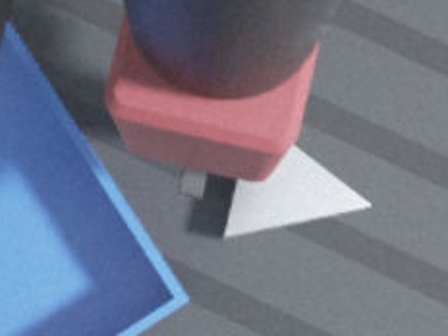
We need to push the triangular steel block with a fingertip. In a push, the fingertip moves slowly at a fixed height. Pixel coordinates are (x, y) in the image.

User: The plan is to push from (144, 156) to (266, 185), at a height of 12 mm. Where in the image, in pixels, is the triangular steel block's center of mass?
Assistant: (280, 188)

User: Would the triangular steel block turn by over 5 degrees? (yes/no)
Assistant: no
